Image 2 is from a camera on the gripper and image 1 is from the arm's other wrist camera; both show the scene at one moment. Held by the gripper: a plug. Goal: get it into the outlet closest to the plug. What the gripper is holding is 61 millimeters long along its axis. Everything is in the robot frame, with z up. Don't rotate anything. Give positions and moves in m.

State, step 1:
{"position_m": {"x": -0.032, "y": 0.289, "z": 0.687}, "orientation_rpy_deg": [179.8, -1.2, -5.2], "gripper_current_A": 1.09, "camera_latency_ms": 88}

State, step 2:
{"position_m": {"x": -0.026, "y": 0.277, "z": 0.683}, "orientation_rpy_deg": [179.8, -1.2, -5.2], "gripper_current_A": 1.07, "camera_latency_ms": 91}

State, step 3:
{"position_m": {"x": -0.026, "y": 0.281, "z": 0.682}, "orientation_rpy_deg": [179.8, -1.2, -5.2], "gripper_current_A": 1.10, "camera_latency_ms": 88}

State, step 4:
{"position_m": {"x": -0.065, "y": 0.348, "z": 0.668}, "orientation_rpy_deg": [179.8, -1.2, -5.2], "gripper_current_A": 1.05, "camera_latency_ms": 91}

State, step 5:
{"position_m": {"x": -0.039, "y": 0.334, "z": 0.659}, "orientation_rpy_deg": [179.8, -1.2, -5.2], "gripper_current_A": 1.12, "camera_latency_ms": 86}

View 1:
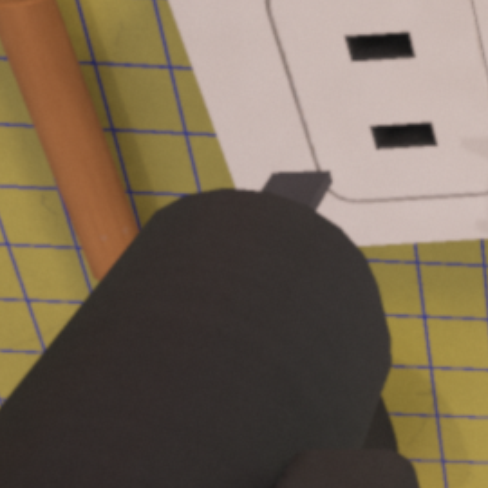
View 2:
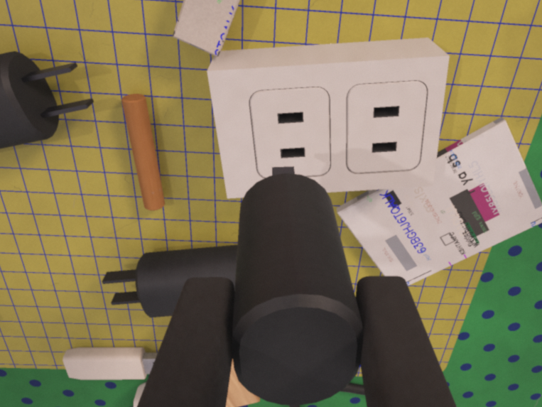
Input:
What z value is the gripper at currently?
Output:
0.659
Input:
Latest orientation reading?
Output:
[179.8, -1.2, -5.2]
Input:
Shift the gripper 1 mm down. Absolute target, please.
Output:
{"x": -0.039, "y": 0.334, "z": 0.658}
